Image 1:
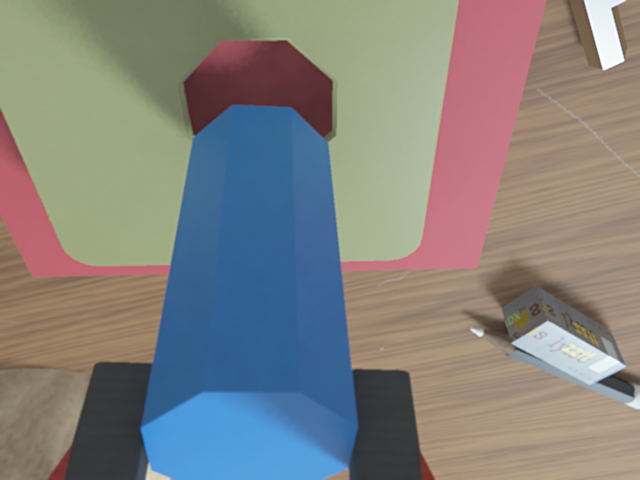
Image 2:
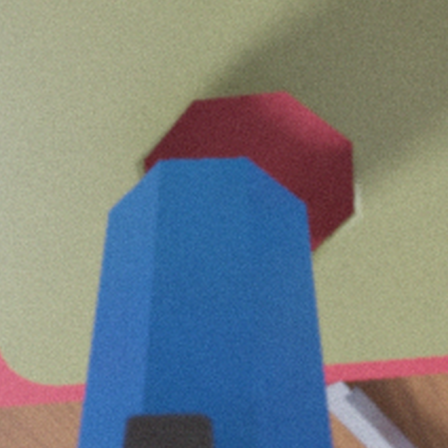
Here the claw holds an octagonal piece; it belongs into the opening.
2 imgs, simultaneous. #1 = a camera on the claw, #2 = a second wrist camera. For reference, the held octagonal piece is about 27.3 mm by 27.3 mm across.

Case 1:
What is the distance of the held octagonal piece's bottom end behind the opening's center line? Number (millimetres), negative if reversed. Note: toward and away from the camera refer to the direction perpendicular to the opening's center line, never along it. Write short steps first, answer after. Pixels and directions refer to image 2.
Image 2: tip at (210, 239), opening at (251, 191)
Image 1: tip at (261, 163), opening at (259, 110)
Let g be the gap along the axis, d the offset away from image 2's camera, and s the offset to the right in image 2
s ≈ -5.9 mm
In image 2 it looks 6.9 mm out along the axis: 0.57 g + 0.82 d + 0.03 s = 6.9
In image 1 it looks 1.2 mm across the axis (right is positive): 1.0 d + 0.01 s = 1.2
Solving: g = 10.6 mm, d = 1.3 mm
So: 1.3
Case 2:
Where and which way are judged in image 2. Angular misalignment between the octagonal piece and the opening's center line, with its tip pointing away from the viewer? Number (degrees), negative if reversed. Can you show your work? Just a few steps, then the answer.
If it were straight, the octagonal piece would be seen about 38° from end-on
It's seen about 39° from end-on
Its tail end leans 39 - 38 = 1° away from the viewer, so its tip points toward the viewer
So: -1
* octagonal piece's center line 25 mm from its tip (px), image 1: (258, 246)
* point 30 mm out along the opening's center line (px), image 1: (251, 204)
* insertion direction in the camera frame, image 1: [-0.02, -0.71, 0.70]
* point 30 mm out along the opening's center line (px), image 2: (250, 328)
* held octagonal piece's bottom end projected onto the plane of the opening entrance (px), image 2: (212, 196)
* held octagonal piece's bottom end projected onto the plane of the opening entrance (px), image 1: (263, 133)
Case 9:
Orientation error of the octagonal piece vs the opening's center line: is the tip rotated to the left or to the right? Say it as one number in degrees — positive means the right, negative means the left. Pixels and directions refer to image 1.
-1
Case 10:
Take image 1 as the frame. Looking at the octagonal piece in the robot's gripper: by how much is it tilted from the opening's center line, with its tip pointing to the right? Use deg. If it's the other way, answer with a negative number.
-1
